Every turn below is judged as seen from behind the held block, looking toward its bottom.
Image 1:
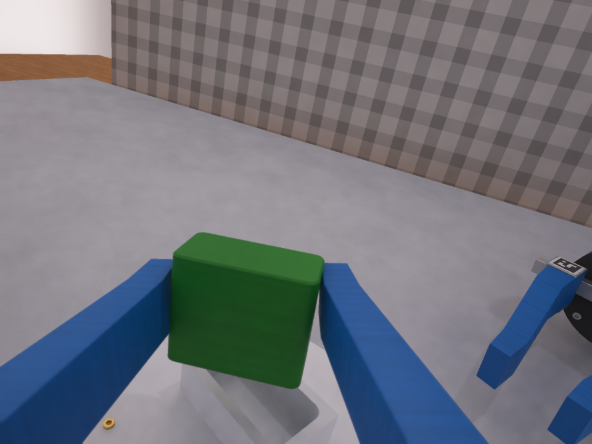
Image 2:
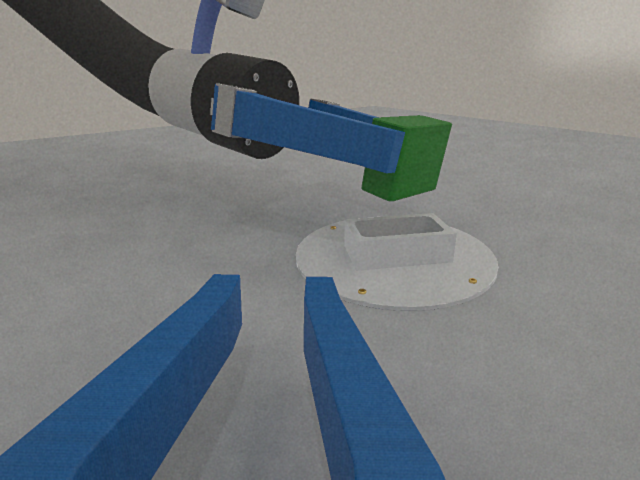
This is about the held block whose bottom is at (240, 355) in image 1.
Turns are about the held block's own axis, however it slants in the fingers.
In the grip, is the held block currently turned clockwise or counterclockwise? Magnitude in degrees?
Clockwise, 9°
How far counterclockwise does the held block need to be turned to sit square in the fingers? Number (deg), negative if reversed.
+9
